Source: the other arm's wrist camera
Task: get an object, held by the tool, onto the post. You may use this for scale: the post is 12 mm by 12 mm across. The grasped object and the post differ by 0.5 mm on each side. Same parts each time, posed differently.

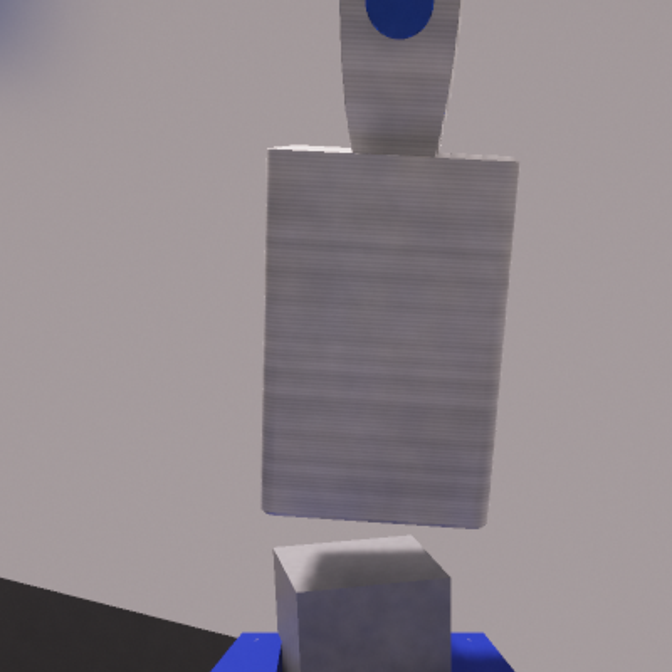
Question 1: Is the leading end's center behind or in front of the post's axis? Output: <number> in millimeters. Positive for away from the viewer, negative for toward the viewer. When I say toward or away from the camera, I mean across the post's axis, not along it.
-2.6
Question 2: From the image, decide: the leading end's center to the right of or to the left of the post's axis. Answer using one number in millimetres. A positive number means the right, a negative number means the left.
1.8
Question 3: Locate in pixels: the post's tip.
[357, 561]
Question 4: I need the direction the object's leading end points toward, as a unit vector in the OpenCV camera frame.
[-0.05, 0.93, 0.37]

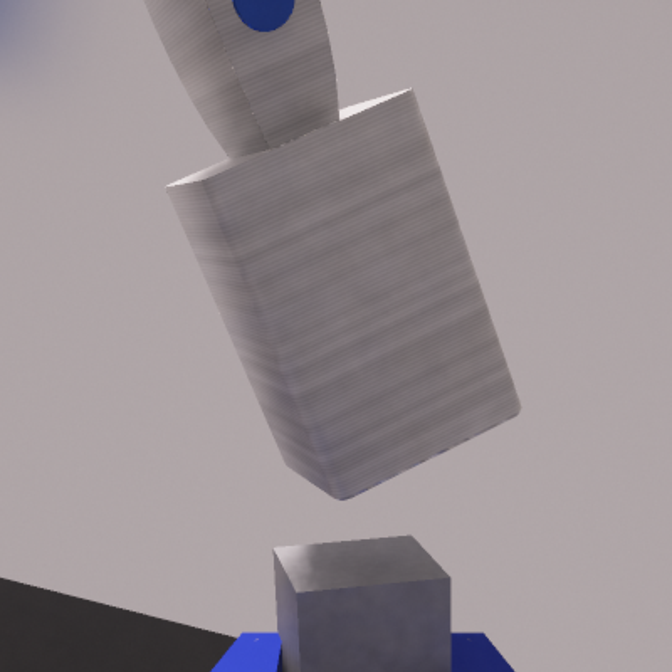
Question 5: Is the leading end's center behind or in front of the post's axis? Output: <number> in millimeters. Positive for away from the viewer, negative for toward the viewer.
3.7
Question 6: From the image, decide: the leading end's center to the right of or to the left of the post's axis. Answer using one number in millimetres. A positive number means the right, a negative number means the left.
3.5
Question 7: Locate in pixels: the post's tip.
[357, 561]
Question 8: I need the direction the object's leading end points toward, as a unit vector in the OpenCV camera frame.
[0.36, 0.85, 0.39]

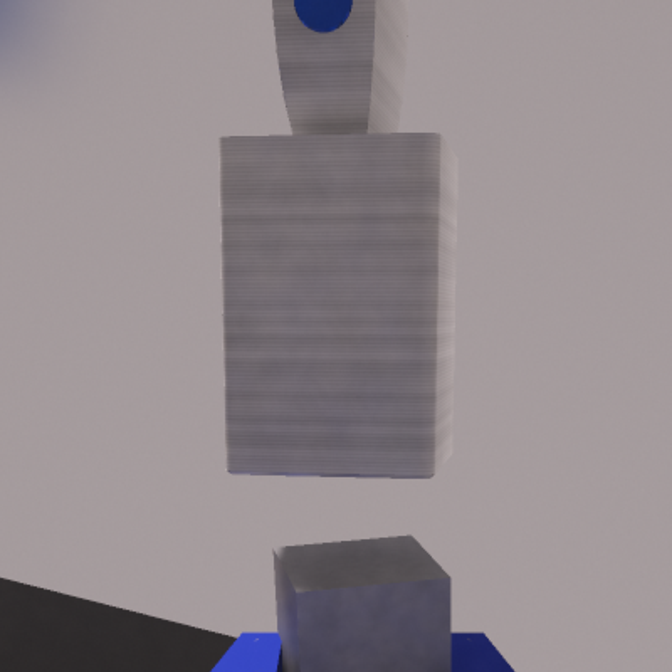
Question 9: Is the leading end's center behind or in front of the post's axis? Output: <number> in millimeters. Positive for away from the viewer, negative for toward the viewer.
4.4
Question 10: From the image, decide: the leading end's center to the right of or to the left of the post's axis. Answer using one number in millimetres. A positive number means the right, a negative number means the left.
-0.8
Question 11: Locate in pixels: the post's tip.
[357, 561]
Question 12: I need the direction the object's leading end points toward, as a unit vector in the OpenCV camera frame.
[0.00, 0.97, 0.23]

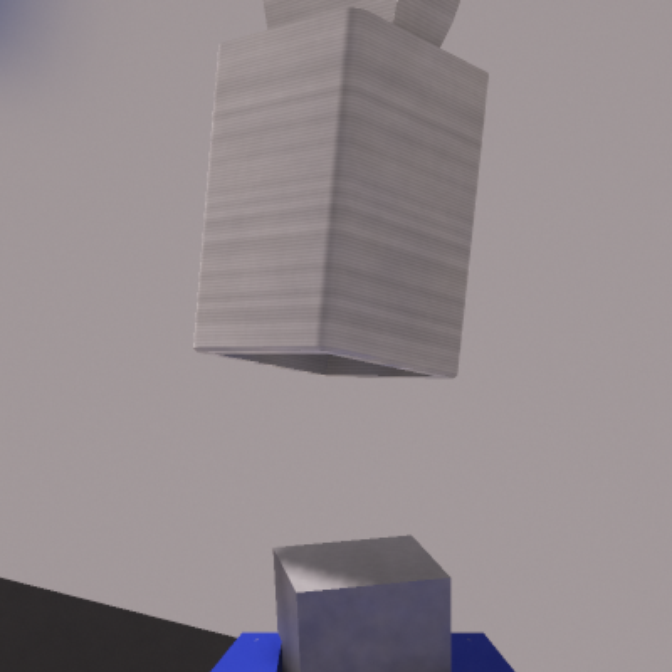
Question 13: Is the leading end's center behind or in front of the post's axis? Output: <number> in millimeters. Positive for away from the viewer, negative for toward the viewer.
8.2
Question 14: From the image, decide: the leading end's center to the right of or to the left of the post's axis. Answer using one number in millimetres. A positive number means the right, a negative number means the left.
-2.1
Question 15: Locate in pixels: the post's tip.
[357, 561]
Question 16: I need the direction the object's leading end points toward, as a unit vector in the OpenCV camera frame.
[-0.10, 0.99, 0.09]

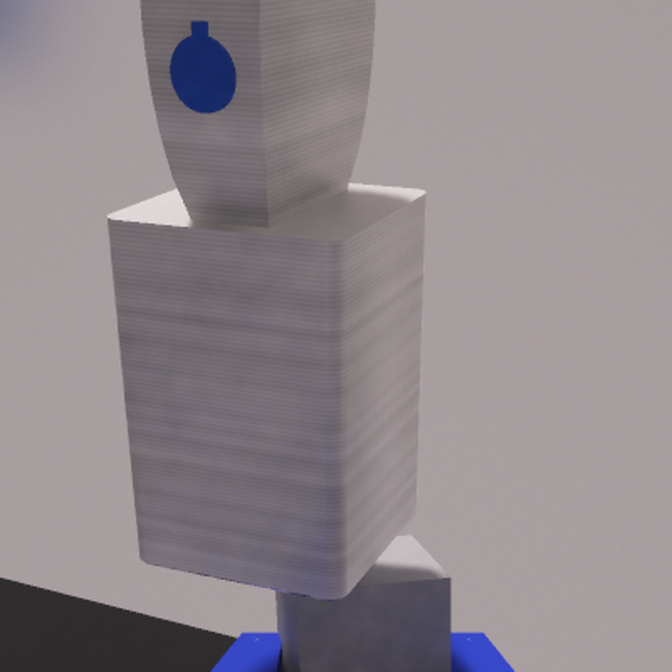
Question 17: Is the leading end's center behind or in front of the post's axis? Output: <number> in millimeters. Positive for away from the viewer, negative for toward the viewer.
-4.8
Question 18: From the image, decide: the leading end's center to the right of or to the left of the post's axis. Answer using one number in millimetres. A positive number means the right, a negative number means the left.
-5.7
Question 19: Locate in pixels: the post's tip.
[357, 561]
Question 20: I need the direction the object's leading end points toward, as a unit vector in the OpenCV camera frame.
[-0.01, 0.87, 0.50]

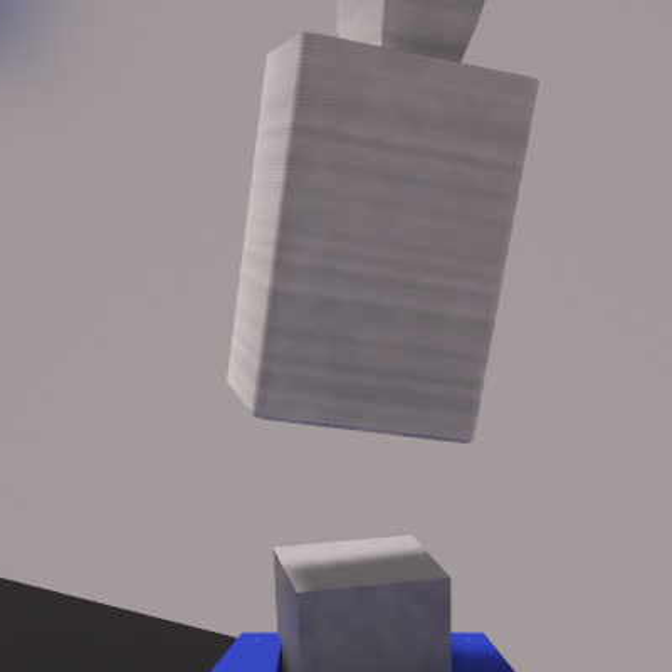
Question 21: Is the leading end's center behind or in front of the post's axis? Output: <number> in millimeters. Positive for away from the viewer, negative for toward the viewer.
-1.7
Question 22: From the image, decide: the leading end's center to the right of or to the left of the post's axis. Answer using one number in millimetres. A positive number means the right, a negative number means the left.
-0.7
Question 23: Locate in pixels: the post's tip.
[357, 561]
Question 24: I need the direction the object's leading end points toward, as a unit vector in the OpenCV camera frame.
[-0.15, 0.94, 0.29]

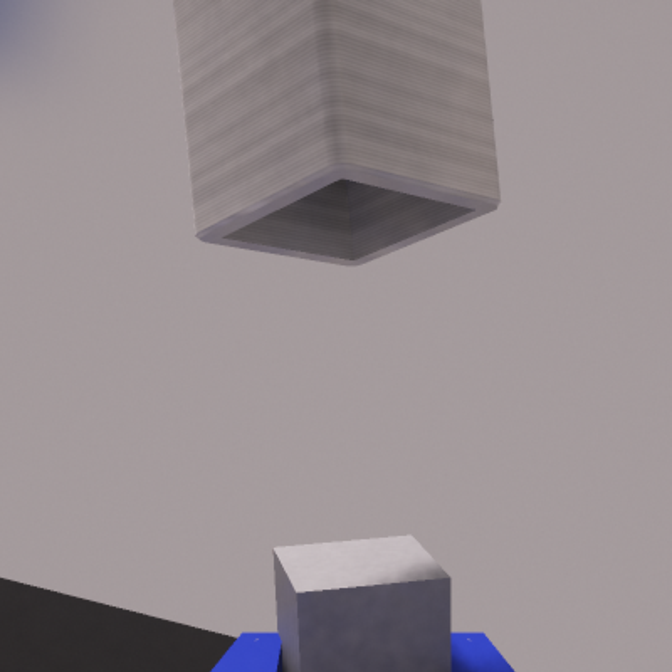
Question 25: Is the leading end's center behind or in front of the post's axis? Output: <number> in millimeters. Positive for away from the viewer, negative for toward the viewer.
-2.3
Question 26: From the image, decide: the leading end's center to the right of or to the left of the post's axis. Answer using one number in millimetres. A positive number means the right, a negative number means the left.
0.1
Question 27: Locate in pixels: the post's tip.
[357, 561]
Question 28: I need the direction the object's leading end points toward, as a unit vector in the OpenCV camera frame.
[0.10, 1.00, -0.01]
